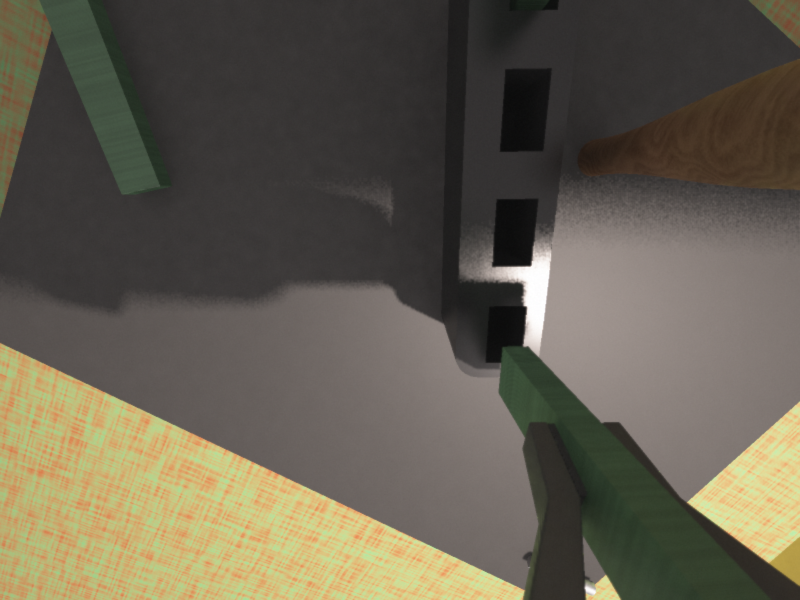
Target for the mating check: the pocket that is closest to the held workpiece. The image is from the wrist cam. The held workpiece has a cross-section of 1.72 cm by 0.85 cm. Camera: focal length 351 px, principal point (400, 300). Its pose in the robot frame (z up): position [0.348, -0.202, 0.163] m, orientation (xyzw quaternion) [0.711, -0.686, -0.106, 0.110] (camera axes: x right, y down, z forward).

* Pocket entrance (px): (505, 335)
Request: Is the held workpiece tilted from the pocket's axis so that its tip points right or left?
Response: Left
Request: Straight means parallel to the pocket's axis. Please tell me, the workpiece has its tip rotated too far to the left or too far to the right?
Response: Too far to the left.
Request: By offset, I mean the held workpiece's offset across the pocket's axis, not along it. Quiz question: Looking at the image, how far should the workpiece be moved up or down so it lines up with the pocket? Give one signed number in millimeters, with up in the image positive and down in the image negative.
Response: +7.8 mm
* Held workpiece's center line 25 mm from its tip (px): (547, 415)
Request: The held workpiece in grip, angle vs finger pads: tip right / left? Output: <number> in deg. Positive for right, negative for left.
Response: -3
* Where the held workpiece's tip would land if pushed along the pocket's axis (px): (503, 355)
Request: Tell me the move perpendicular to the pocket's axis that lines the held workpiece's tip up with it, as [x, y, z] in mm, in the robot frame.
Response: [7.8, 0.1, 0.0]
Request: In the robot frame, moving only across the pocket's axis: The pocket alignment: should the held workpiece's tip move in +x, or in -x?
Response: +x
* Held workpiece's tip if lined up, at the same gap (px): (515, 348)
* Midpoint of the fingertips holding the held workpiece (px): (569, 436)
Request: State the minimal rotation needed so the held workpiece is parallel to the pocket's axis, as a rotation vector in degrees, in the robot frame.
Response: [-3, 0, 0]
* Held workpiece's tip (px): (512, 369)
